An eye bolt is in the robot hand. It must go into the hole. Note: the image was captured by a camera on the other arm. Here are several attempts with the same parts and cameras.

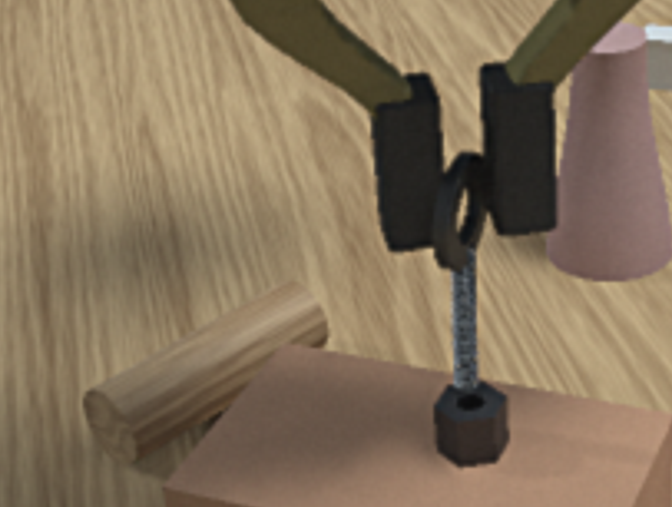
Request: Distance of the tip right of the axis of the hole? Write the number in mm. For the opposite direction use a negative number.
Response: -0.5
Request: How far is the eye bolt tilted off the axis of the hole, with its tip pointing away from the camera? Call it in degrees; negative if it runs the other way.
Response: 4
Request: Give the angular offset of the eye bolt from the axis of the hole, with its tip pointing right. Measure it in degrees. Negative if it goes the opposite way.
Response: -2
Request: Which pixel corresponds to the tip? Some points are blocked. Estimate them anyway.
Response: (465, 383)

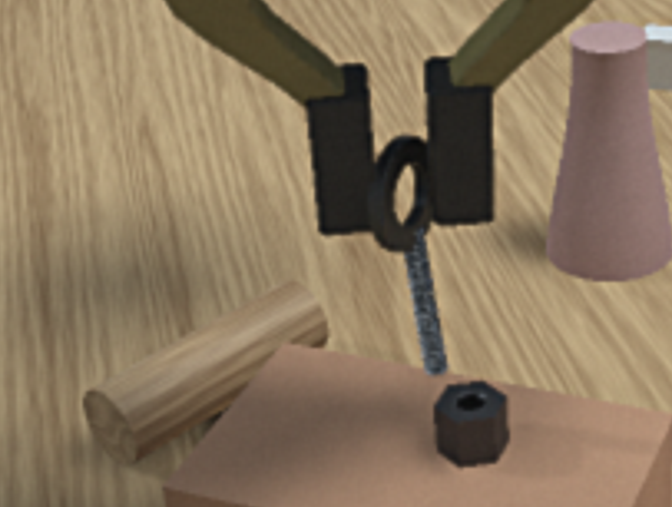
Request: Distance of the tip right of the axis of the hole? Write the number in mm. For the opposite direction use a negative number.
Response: -5.0
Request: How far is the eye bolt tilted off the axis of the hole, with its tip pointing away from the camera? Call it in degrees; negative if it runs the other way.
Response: 0
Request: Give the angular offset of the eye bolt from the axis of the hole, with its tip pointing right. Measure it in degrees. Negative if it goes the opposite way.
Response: 5
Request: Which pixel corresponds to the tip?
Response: (436, 370)

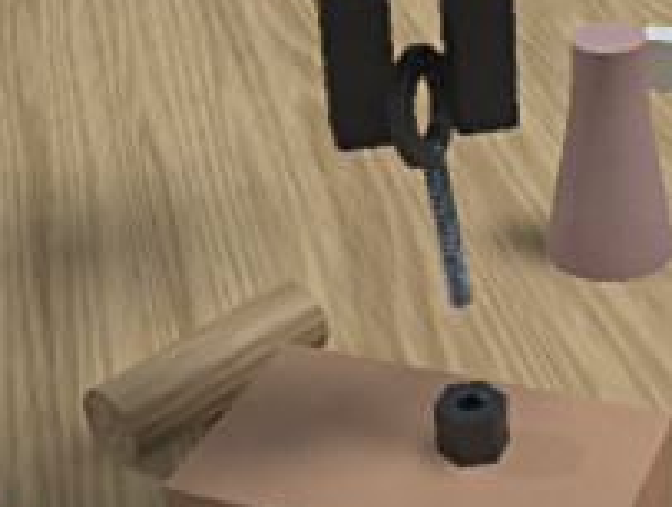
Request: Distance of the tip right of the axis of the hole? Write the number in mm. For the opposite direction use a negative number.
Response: -0.4
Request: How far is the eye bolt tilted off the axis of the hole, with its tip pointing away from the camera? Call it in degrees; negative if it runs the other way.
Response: -3
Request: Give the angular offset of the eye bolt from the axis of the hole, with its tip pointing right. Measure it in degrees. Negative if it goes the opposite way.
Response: 7
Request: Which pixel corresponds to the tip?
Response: (461, 303)

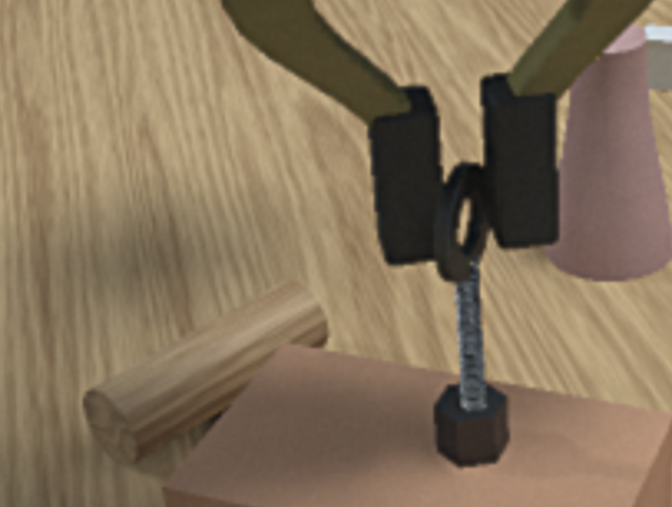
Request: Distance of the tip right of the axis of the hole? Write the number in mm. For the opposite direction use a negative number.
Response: 0.6
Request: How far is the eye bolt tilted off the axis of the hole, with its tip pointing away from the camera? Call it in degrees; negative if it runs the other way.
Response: 0
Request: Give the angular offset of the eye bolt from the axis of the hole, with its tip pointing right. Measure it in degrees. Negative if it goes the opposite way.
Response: 0
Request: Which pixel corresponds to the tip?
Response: (474, 404)

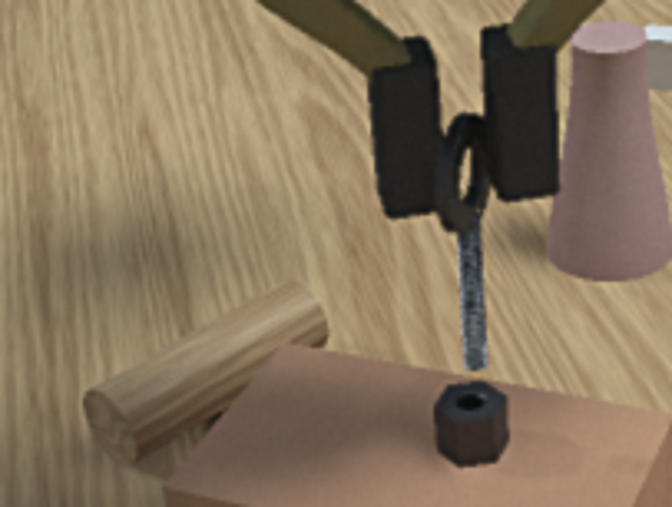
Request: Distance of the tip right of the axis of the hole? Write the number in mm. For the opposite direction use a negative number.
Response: 1.2
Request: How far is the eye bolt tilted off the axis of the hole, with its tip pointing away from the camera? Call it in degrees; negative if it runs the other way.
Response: -3
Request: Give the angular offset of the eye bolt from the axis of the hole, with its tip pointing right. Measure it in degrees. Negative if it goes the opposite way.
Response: 0
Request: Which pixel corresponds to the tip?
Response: (476, 365)
